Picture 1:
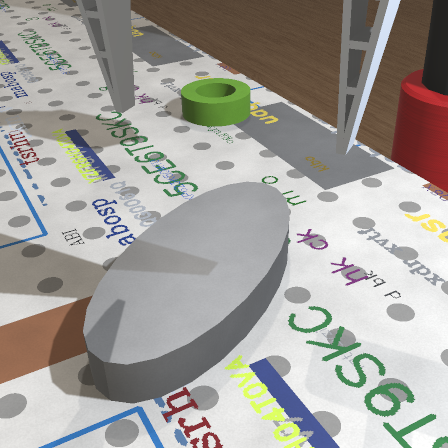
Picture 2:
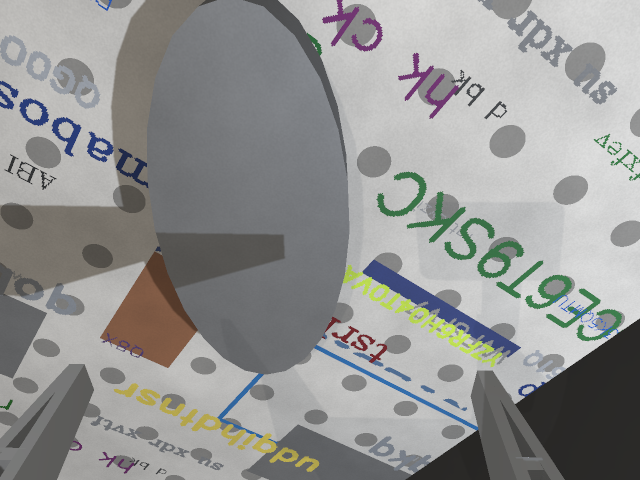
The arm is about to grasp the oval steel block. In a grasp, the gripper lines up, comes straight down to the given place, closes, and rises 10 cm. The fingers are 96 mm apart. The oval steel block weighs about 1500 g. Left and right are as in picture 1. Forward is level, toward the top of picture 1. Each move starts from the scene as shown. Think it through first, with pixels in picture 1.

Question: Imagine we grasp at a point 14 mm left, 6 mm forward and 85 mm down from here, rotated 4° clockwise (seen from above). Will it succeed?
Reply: Open fingertips: (124, 254) and (289, 313)
Their height above the table: 6 mm
Way in: clear.
The fingers overlap it by 16 mm from their tips.
Width at the pads: 70 mm
Once gripped, the pads press on it head-on.
Weight: about 1500 g
Center of mass: (200, 272), 1 mm horizontally from the middle of where it's gripped
The pads can hold that.
Answer: Yes.

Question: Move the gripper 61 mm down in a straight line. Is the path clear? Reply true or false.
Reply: Path of the gripper's tip: (226, 127) to (229, 249)
Height above the table: 91 mm to 30 mm
Nothing is in the way.
Answer: true

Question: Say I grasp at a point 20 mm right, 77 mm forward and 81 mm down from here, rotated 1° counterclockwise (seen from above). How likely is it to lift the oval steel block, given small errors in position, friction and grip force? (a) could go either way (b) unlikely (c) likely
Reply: Open fingertips: (191, 184) and (343, 218)
Their height above the table: 10 mm
Way in: clear.
The fingers overlap it by 12 mm from their tips.
They meet a corner or a slope.
That's too steep for friction to hold.
Answer: b

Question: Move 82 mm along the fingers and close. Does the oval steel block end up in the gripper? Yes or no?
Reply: Open fingertips: (146, 259) and (325, 312)
Their height above the table: 9 mm
Way in: a finger hits the oval steel block at (143, 233).
Answer: No

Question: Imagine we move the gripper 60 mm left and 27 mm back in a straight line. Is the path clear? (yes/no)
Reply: Path of the gripper's tip: (226, 127) to (64, 161)
Height above the table: 91 mm to 91 mm
Nothing is in the way.
Answer: yes
